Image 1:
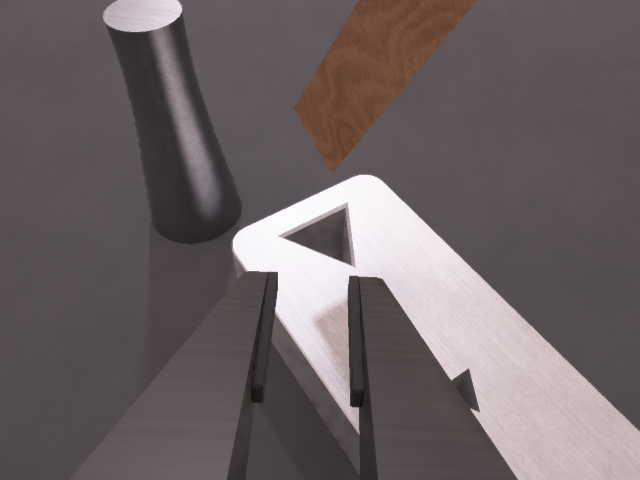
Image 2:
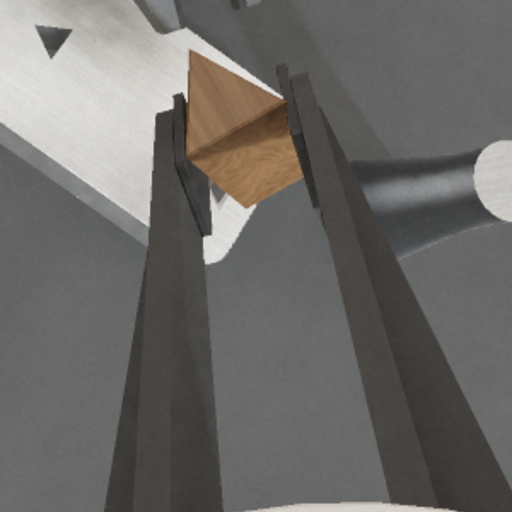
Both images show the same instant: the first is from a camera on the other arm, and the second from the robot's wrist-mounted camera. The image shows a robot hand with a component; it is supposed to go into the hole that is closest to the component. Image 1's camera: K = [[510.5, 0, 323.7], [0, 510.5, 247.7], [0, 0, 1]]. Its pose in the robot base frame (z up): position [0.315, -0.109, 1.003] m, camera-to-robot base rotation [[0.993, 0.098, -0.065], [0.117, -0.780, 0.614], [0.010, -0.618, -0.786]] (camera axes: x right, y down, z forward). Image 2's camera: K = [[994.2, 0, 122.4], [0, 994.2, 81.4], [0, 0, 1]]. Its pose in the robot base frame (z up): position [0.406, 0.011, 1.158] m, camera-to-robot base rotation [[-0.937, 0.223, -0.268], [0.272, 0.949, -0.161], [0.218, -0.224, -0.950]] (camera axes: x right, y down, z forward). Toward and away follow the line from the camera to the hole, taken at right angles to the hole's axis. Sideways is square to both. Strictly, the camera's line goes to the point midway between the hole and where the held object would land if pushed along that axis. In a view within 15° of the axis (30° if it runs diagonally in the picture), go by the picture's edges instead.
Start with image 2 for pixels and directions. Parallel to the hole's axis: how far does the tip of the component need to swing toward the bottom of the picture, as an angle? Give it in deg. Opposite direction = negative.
-11
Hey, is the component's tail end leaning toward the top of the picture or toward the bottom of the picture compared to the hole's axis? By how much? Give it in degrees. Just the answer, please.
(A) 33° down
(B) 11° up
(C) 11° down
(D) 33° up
B
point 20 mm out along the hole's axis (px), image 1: (327, 188)
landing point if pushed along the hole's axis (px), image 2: (231, 184)
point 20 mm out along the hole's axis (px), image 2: (243, 147)
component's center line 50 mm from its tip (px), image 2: (244, 135)
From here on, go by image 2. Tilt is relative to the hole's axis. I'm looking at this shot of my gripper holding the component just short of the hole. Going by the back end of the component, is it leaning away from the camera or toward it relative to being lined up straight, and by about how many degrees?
Toward the camera, 25°
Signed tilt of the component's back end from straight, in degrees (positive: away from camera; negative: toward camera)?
-25°
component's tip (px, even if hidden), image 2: (269, 169)
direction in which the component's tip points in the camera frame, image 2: [0.25, 0.23, 0.94]
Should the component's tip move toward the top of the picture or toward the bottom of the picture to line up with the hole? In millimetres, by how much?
up, 8 mm
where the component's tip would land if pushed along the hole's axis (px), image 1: (327, 214)
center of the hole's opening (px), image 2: (221, 158)
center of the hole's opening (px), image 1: (326, 234)
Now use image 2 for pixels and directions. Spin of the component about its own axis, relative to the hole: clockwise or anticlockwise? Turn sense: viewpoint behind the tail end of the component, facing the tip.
clockwise
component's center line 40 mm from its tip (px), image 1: (411, 27)
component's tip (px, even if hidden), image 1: (329, 137)
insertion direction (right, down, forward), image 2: [-0.22, 0.22, 0.95]
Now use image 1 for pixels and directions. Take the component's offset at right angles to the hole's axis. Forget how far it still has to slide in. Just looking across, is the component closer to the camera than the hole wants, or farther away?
farther away
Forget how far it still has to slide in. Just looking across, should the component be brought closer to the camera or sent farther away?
closer
